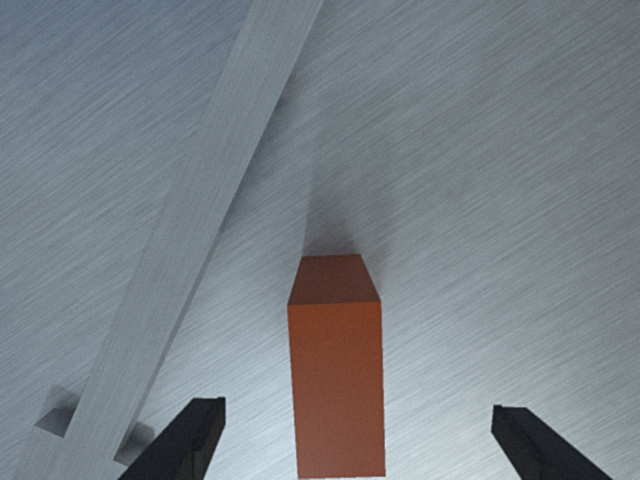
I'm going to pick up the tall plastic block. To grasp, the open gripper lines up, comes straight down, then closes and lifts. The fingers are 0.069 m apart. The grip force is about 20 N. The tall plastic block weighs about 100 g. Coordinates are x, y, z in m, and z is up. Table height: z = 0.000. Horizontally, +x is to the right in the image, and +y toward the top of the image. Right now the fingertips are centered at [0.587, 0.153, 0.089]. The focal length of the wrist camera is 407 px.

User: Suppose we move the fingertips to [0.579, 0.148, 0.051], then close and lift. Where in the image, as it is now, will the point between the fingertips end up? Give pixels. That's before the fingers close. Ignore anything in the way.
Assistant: [328, 363]

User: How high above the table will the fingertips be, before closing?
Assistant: 0.051 m

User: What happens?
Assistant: It's held firmly, and lifts cleanly.
